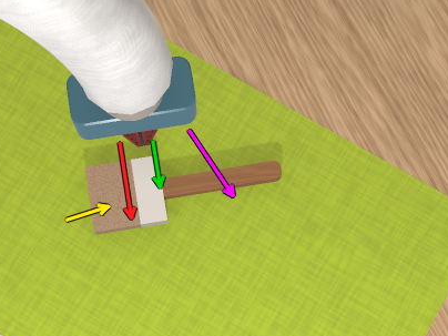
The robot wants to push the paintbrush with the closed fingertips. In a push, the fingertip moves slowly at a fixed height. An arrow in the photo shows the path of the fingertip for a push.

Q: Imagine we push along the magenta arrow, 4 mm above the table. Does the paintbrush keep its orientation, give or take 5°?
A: No.
